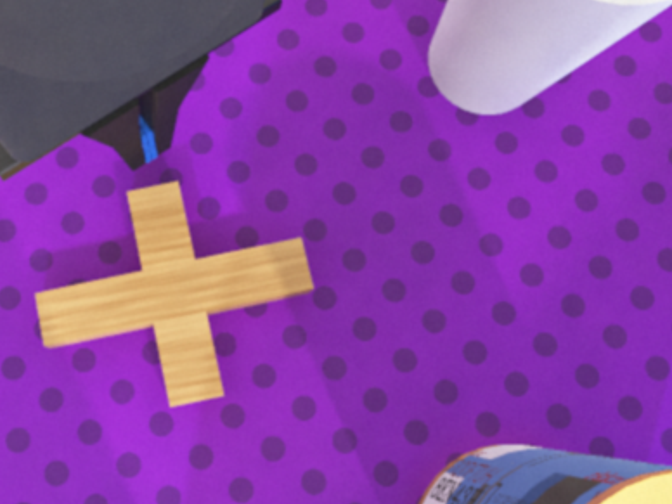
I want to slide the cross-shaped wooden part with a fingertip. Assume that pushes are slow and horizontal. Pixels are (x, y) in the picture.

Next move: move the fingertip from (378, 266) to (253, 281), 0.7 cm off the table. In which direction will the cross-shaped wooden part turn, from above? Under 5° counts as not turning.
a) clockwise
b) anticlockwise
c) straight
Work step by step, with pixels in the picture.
In the picture, it goes mostly left.
The center of mass is at (174, 293).
The push's line passes through the center of mass.
Pushing left, through the center of mass, slides it with almost no turn.
Answer: c
